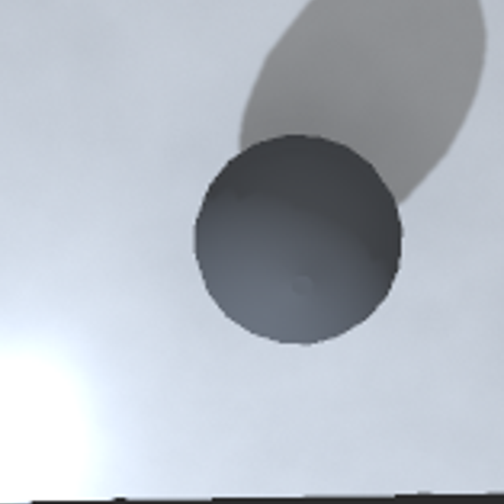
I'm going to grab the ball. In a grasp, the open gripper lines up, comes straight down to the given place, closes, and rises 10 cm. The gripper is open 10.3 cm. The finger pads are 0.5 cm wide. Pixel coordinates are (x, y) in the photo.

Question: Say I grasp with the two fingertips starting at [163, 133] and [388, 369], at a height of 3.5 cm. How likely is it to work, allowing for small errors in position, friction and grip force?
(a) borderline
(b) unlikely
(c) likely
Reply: c
